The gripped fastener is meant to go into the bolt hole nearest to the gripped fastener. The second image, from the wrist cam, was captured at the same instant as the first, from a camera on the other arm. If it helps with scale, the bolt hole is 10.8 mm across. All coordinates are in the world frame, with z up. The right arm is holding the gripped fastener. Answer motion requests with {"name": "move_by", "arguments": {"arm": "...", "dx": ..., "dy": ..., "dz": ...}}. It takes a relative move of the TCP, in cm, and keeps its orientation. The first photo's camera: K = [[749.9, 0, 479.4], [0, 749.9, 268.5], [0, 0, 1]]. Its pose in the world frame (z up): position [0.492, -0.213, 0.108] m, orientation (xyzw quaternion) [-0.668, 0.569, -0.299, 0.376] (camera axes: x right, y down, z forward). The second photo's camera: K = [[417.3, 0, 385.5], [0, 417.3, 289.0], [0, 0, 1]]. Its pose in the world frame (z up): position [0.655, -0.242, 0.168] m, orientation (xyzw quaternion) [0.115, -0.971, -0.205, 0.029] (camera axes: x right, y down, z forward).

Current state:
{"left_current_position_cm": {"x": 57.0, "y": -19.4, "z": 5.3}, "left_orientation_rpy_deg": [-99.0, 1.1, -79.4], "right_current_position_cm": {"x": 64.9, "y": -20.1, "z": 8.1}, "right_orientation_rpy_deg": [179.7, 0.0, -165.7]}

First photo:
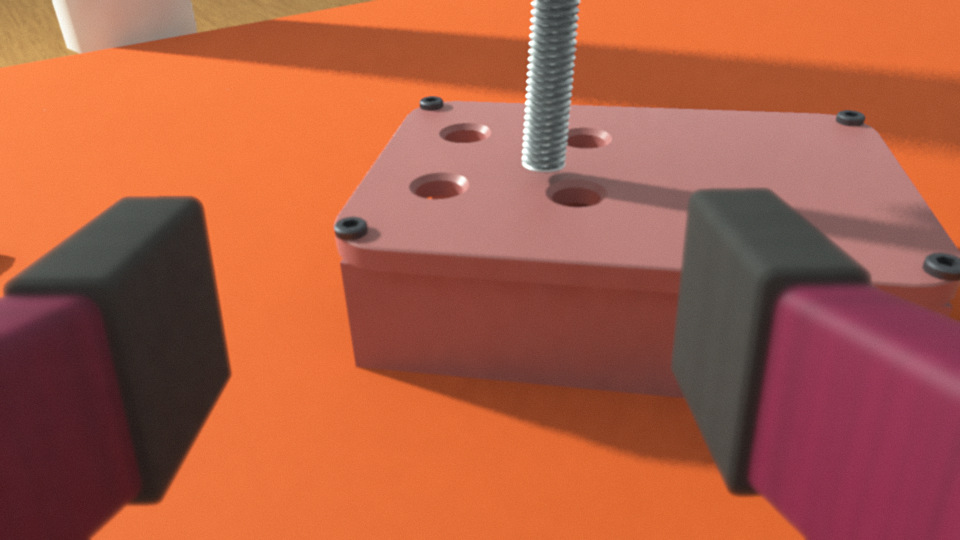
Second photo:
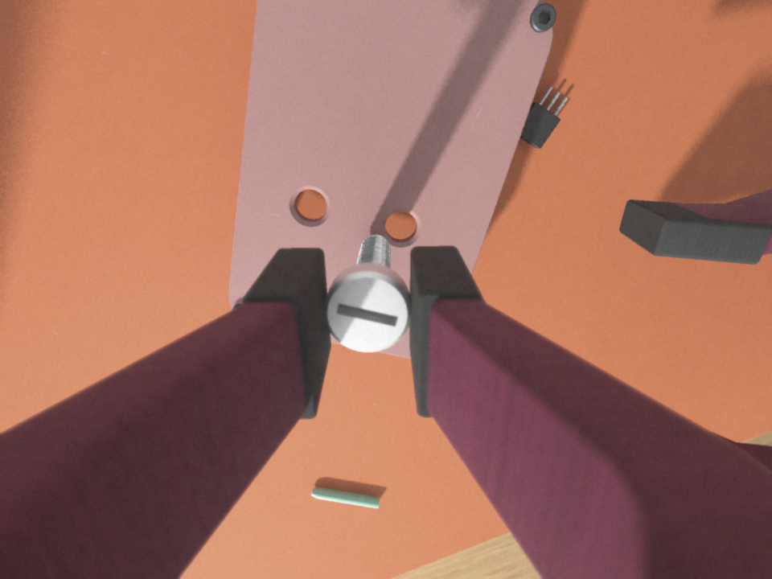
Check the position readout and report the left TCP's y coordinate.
-19.4 cm
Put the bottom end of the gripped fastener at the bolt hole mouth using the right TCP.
{"name": "move_by", "arguments": {"arm": "right", "dx": -0.7, "dy": -0.8, "dz": -0.3}}
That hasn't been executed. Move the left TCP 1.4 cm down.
{"name": "move_by", "arguments": {"arm": "left", "dx": 0.0, "dy": 0.0, "dz": -1.4}}
